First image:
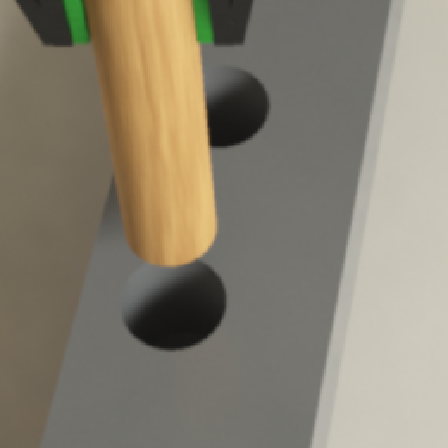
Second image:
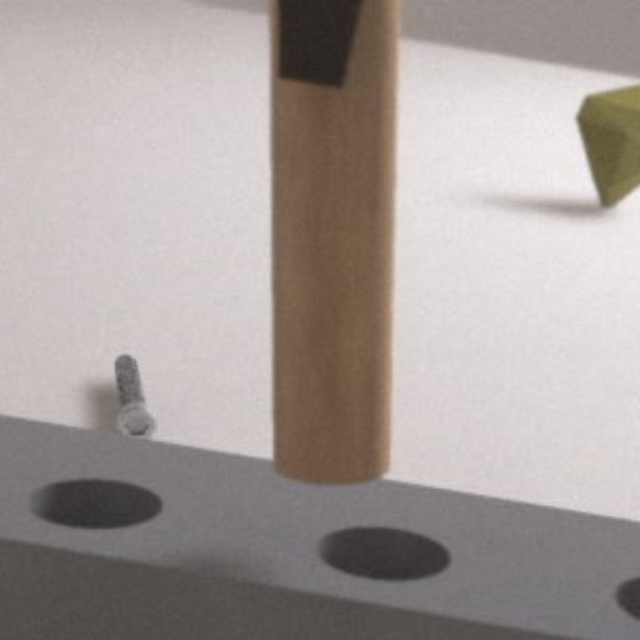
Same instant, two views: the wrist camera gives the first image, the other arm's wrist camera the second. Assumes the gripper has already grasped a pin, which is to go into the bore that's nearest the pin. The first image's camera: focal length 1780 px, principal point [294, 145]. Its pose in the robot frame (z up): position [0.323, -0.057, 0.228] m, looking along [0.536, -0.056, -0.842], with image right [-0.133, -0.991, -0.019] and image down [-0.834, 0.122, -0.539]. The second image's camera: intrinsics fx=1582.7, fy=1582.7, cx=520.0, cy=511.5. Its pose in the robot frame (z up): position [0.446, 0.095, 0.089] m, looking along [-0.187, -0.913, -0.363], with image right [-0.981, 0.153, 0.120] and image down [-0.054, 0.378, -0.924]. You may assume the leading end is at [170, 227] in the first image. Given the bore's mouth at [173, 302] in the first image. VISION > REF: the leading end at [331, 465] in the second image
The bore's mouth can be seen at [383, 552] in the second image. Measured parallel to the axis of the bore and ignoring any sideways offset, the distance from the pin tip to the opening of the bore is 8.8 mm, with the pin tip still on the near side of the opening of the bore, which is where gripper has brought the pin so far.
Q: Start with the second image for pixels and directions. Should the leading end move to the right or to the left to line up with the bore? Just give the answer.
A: right
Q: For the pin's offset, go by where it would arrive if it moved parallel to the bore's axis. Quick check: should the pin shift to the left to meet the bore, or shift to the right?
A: It should shift to the right.
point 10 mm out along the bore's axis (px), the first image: [167, 264]
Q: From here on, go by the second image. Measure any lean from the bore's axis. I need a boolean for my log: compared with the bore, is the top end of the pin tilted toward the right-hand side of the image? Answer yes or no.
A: no
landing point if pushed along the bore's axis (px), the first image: [175, 261]
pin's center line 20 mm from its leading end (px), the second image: [333, 265]
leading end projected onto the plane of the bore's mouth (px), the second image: [325, 546]
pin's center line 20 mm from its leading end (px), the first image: [157, 131]
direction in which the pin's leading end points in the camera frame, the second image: [-0.05, 0.93, 0.37]
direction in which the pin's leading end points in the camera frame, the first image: [0.02, 0.60, 0.80]
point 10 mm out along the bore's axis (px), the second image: [392, 460]
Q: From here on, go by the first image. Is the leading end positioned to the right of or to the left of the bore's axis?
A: right
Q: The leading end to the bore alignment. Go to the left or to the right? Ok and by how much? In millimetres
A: 1.1 mm left
